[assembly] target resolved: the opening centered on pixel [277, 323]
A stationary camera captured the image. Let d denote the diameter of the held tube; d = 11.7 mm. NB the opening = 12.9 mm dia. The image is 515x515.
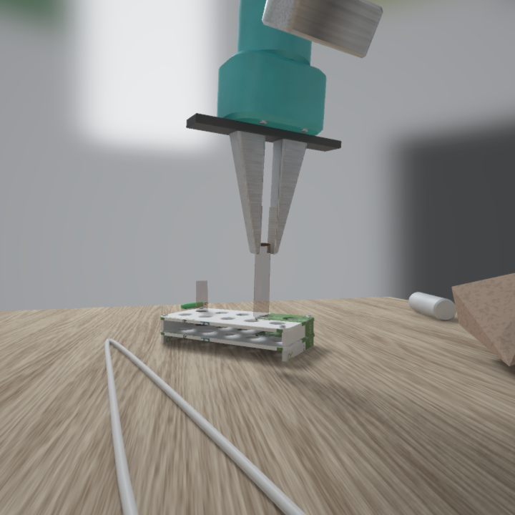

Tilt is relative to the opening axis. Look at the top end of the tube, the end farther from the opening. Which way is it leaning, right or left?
Right
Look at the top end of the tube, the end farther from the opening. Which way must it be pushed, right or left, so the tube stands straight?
Left
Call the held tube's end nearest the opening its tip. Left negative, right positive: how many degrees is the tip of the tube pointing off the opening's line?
-2°
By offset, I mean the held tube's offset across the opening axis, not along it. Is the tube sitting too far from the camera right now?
No
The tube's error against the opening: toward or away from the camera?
Toward
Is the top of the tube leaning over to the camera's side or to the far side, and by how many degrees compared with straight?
To the far side, 11 degrees.
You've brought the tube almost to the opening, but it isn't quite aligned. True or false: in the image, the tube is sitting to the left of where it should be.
True
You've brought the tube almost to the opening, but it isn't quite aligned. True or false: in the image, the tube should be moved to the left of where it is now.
False
